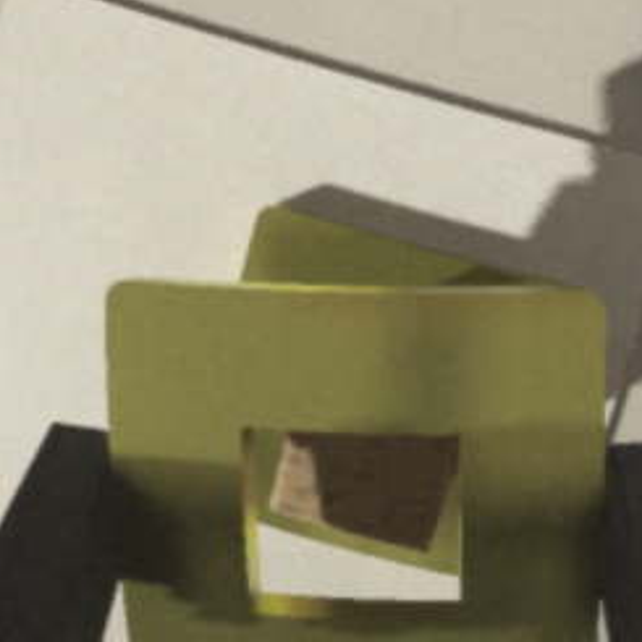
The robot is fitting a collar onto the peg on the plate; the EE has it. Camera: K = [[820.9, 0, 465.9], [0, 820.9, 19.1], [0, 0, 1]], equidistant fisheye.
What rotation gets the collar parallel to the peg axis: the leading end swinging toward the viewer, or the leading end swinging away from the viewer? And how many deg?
4° toward
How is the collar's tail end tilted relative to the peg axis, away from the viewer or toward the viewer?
toward
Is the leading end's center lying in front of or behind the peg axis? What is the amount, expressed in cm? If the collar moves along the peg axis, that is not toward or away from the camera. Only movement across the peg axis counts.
0.0 cm
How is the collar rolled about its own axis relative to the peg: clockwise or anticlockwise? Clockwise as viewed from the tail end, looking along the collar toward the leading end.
anticlockwise
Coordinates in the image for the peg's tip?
x=366, y=467
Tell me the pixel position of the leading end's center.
x=356, y=512
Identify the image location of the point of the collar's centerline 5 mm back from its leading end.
x=351, y=530
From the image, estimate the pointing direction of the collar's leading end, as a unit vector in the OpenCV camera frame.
[-0.03, 0.22, 0.98]
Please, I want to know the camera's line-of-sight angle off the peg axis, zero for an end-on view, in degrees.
23
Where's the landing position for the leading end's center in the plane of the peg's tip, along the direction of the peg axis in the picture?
x=366, y=469
